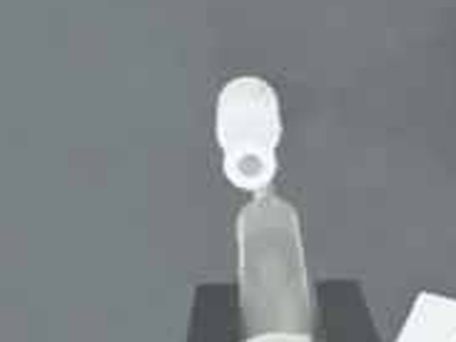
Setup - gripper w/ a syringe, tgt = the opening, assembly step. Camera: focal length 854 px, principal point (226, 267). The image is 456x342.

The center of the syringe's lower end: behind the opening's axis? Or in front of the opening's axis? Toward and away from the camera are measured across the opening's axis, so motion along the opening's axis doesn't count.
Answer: behind
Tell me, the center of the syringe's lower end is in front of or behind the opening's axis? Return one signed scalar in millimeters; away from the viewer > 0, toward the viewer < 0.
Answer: 3
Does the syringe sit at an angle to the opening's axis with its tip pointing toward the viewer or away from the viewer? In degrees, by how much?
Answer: away, 0.7 deg
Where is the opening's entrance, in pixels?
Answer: (250, 166)
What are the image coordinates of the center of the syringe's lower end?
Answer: (264, 188)
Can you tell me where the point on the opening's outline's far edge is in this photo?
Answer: (251, 178)
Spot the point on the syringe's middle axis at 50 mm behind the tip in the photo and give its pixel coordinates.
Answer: (274, 294)
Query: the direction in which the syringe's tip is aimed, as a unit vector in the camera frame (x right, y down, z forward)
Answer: [-0.01, -0.51, 0.86]
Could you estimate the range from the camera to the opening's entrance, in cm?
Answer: 22.4 cm
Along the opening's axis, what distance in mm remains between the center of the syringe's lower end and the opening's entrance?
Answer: 6 mm
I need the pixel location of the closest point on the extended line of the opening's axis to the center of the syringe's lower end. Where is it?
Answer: (250, 177)
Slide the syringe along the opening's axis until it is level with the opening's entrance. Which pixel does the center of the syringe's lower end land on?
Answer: (263, 177)
